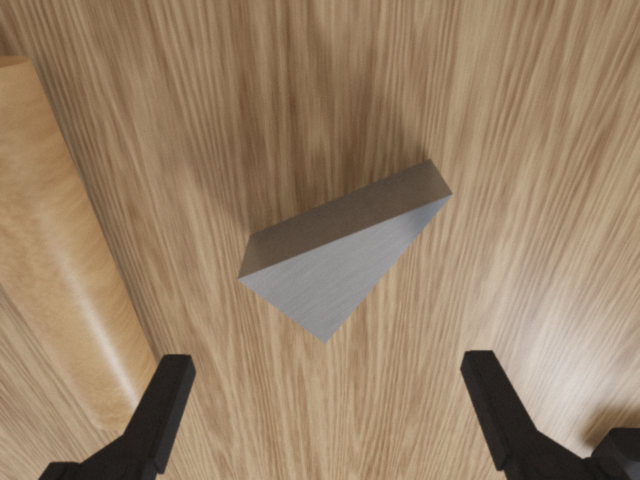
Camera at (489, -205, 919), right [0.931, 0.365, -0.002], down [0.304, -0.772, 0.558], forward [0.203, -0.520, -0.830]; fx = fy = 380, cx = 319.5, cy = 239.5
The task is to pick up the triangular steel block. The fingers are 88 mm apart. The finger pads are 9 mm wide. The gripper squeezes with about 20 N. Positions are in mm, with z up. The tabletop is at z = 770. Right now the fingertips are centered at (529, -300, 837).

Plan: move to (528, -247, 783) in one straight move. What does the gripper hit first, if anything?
Nothing

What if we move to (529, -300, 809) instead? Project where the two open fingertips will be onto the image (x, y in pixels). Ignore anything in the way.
(213, 304) and (439, 301)

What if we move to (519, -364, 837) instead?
(139, 450) and (352, 448)

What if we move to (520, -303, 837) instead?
(163, 360) and (432, 357)
